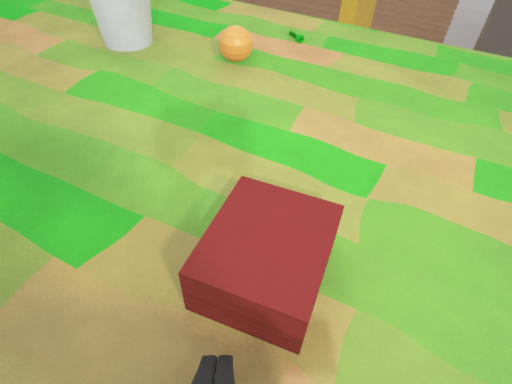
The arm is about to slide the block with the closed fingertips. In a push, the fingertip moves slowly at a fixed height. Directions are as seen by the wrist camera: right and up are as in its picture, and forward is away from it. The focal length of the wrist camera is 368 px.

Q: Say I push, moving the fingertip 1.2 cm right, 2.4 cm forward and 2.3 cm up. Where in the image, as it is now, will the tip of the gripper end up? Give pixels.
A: [248, 301]

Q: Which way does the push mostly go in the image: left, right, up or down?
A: up

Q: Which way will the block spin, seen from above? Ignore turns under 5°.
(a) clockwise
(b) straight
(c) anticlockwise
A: b
